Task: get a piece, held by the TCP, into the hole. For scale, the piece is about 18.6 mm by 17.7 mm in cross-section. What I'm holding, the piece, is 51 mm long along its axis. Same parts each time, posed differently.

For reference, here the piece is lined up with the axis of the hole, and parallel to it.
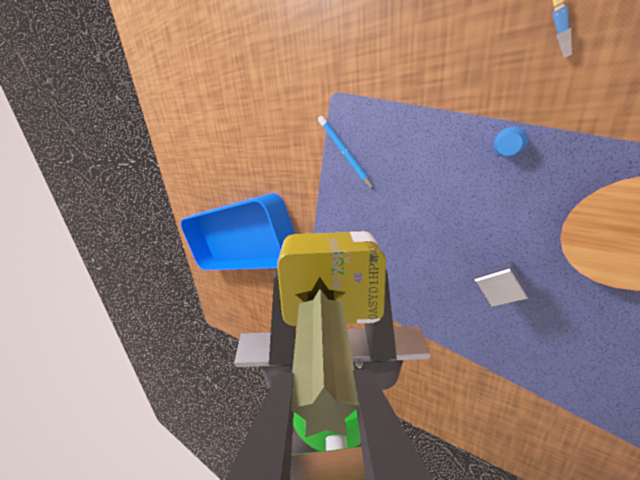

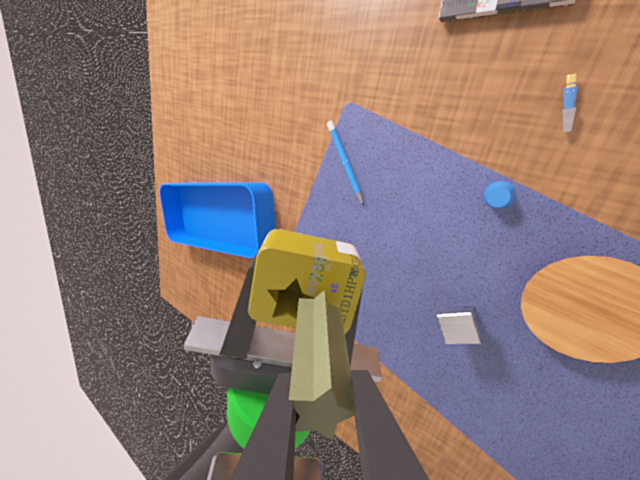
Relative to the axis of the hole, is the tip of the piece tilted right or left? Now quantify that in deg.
0°
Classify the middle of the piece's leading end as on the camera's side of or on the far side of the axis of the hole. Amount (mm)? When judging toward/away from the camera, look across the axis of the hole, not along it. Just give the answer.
1 mm to the far side
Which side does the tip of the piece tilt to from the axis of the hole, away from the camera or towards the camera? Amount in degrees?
0°
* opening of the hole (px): (291,302)
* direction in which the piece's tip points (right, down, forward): [-0.01, -0.33, 0.94]

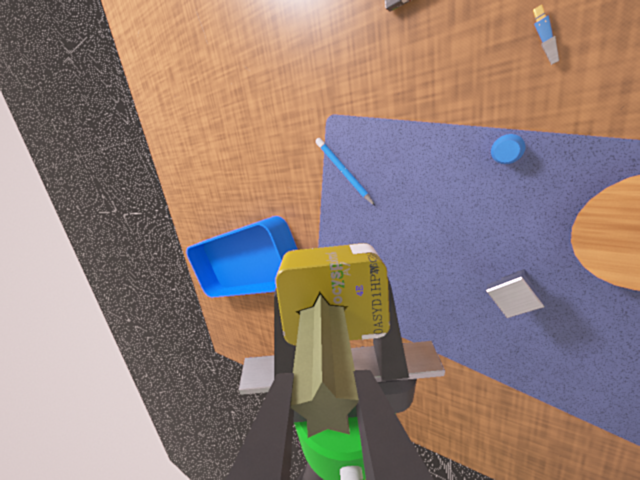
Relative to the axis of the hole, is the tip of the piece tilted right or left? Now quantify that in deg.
0°
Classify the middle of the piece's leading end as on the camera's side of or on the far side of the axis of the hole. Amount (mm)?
1 mm to the camera's side
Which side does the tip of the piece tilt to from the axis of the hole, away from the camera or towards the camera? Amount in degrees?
0°
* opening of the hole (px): (322,316)
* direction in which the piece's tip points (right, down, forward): [0.00, -0.26, 0.97]

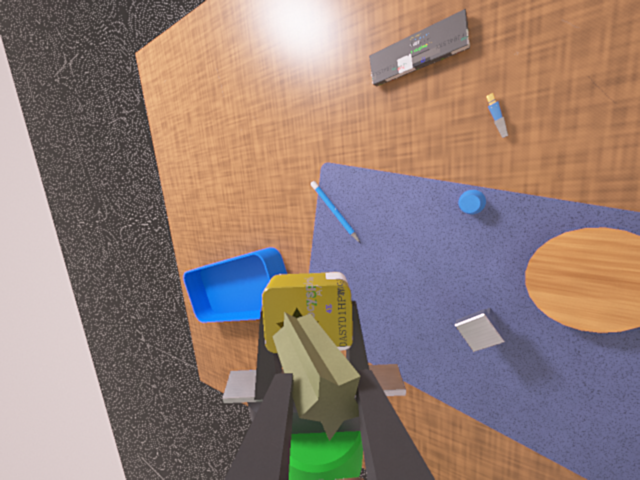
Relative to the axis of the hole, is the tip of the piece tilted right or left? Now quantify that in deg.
16° left
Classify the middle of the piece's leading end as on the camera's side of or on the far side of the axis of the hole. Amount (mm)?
12 mm to the camera's side
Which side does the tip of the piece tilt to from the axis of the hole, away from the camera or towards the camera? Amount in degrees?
5° away
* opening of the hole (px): (297,329)
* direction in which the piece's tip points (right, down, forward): [-0.29, -0.09, 0.95]

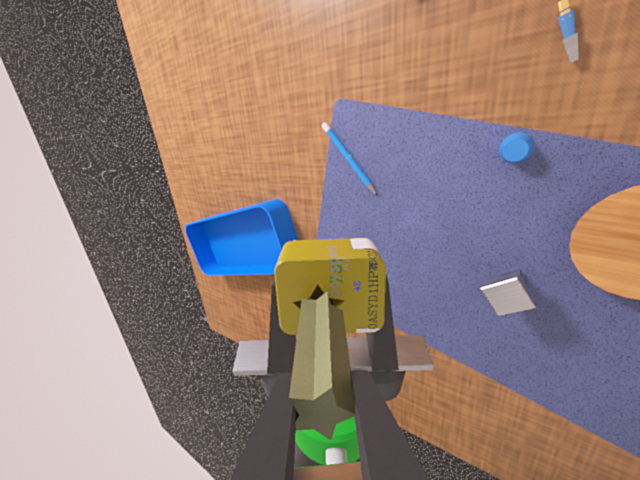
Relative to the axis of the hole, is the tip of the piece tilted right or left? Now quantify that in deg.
0°
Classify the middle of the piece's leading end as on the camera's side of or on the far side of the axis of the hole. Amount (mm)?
1 mm to the camera's side
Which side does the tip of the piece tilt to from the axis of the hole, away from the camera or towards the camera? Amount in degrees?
0°
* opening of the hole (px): (318,308)
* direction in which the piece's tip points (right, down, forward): [0.01, -0.32, 0.95]

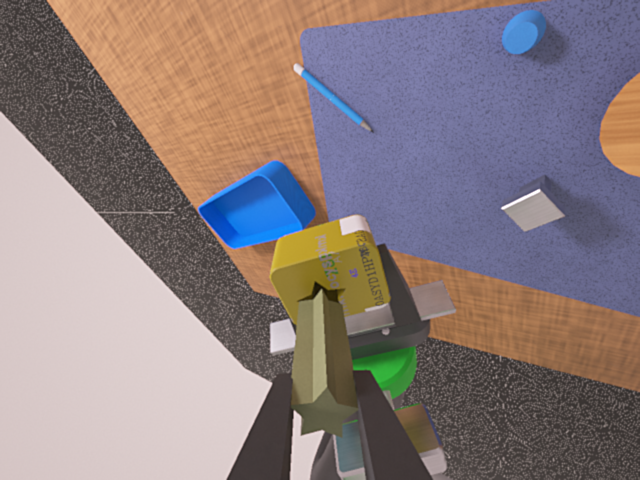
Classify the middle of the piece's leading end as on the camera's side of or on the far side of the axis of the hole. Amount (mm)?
1 mm to the camera's side
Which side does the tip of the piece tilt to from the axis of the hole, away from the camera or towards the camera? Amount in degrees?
12° away
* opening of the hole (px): (323,300)
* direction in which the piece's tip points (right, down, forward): [-0.01, -0.34, 0.94]

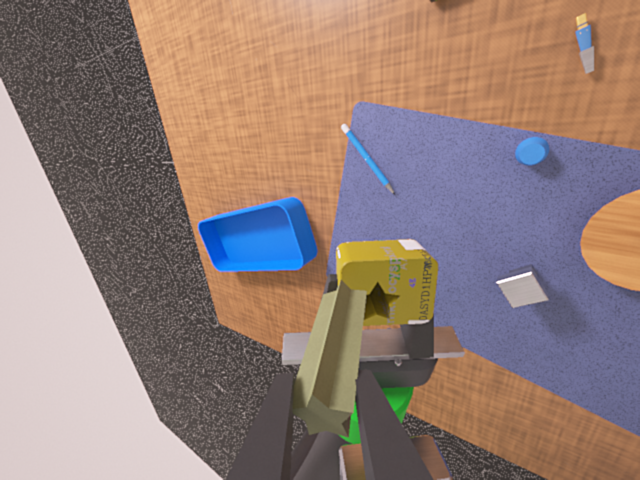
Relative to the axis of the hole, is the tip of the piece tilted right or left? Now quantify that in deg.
15° right
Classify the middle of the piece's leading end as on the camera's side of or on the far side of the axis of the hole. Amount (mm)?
19 mm to the camera's side
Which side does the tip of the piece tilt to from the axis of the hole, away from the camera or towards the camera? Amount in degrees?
4° towards
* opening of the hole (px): (377,303)
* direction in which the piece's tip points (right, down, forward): [0.21, -0.46, 0.86]

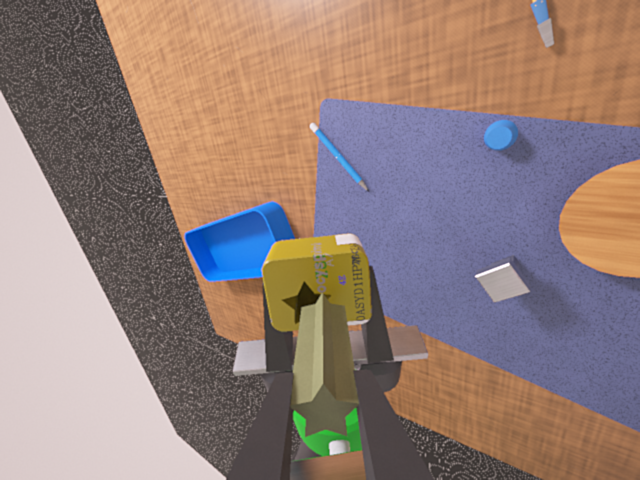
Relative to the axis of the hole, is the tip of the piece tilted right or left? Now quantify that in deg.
1° right
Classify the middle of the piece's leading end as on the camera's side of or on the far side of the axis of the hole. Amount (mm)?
0 mm
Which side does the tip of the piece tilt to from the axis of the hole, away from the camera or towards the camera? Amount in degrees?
2° away
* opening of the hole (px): (307,304)
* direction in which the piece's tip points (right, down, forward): [0.01, -0.29, 0.96]
